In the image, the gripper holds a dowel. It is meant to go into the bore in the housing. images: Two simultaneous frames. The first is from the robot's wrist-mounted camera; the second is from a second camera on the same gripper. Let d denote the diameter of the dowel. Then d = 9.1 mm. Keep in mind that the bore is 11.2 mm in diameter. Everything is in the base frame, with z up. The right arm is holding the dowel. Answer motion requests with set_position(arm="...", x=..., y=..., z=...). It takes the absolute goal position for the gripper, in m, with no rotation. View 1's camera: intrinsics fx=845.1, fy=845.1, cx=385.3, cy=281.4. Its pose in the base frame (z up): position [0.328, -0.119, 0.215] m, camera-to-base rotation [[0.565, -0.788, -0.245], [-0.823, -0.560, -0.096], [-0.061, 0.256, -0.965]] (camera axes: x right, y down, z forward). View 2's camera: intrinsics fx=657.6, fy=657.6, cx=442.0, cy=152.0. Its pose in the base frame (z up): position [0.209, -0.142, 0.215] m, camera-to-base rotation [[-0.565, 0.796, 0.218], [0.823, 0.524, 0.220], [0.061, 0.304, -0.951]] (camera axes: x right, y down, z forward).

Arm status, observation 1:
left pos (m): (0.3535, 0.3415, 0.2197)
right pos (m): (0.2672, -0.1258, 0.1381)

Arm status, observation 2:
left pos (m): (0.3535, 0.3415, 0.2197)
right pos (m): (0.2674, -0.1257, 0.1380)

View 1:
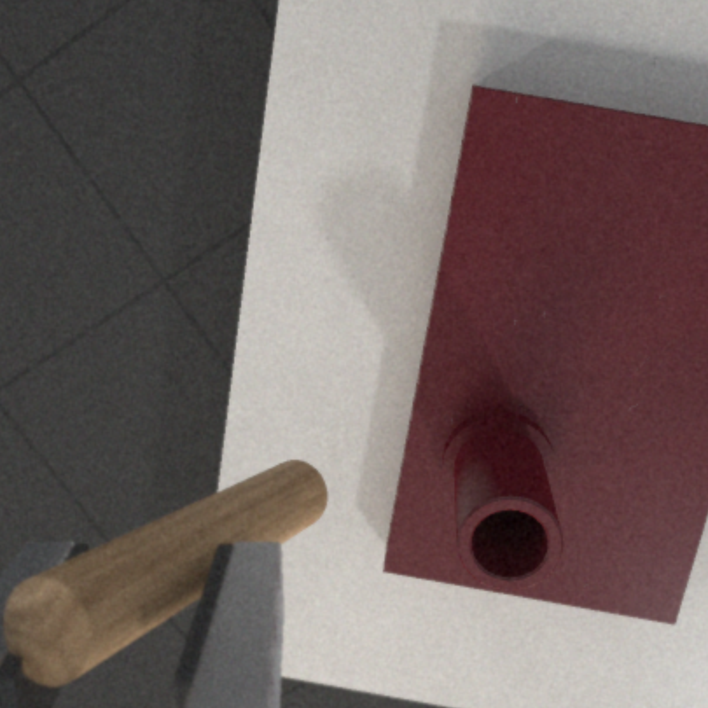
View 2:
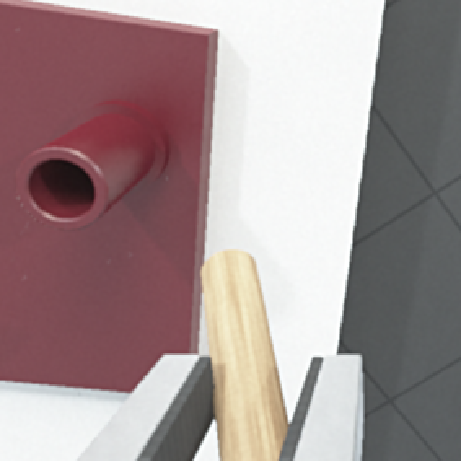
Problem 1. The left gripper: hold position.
set_position(arm="left", x=0.3535, y=0.3415, z=0.2197)
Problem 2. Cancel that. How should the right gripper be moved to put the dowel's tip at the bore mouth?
set_position(arm="right", x=0.2743, y=-0.1571, z=0.1296)
